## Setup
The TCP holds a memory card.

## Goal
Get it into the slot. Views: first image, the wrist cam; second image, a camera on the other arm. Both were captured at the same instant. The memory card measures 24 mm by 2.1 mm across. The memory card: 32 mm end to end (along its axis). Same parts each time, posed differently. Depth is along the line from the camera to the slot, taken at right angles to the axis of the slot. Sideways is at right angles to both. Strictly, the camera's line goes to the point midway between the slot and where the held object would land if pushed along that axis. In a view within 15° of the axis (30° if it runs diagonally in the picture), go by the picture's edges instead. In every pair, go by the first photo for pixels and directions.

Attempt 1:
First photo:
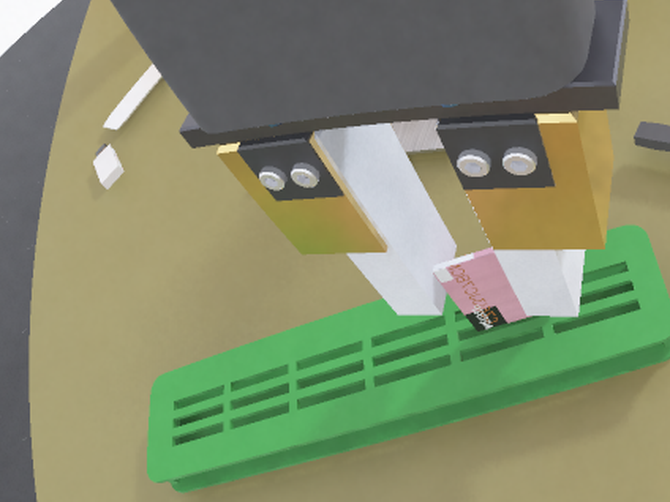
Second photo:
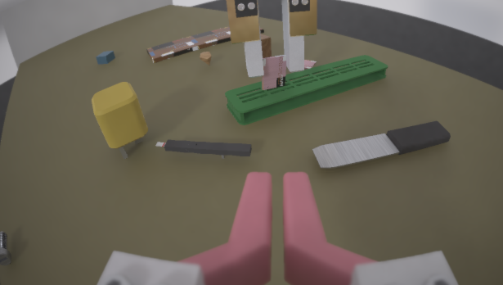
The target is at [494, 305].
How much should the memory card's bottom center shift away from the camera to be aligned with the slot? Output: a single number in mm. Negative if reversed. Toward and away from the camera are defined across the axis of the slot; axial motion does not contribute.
8

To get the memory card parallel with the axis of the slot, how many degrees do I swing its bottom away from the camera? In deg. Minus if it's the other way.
4

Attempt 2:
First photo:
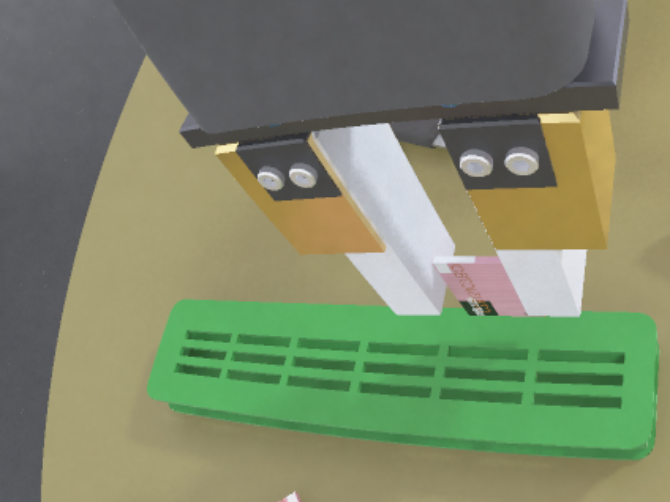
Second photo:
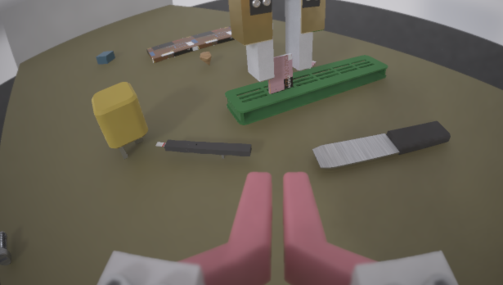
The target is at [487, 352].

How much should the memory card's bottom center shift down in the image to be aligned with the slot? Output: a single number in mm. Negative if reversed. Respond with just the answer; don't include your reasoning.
10

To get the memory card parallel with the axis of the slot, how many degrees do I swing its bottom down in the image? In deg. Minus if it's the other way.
2

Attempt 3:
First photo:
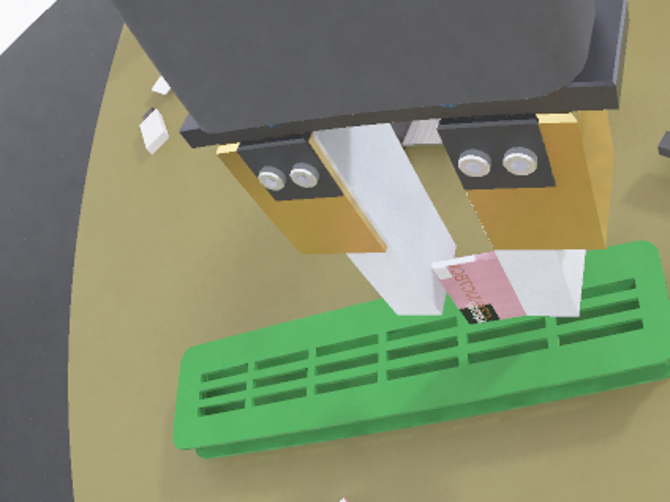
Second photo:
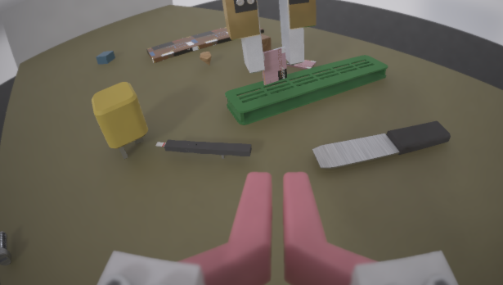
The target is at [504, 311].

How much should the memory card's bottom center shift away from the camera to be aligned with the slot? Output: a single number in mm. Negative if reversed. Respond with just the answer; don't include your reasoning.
7

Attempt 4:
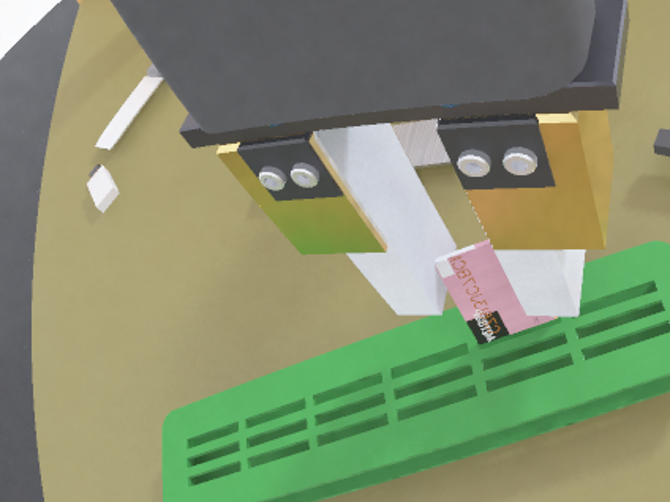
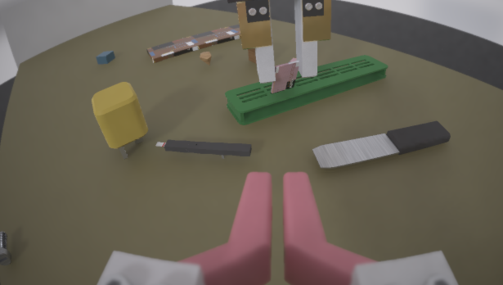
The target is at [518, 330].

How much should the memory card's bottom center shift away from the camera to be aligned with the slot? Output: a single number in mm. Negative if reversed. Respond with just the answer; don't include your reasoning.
0

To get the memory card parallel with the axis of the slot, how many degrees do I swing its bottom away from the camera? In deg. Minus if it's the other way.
17

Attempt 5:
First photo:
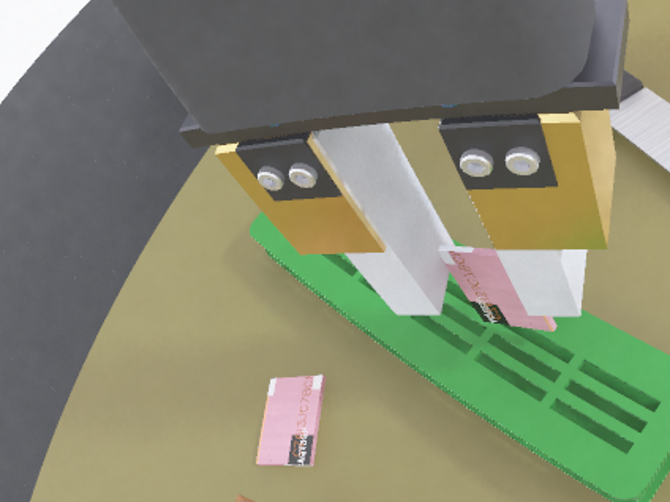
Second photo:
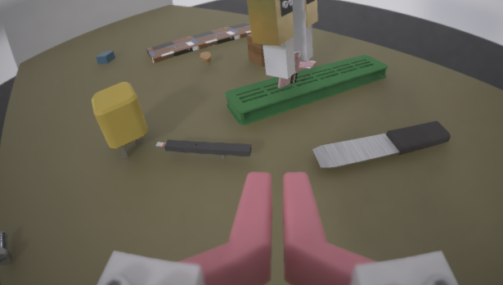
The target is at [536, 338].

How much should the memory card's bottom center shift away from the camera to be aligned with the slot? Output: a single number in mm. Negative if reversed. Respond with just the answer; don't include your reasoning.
-5

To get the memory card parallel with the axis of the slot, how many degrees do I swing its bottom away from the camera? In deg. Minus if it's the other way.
9

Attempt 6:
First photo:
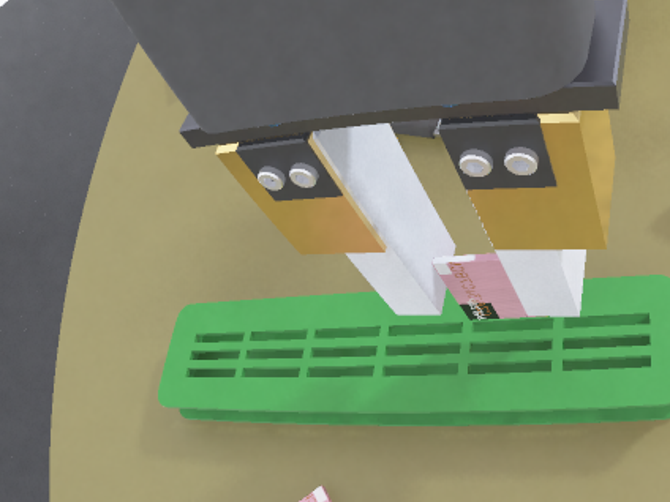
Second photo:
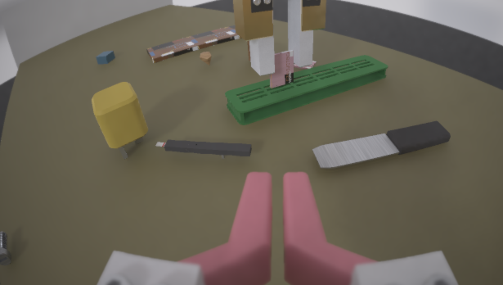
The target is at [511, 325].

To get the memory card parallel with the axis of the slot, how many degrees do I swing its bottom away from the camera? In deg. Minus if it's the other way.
0
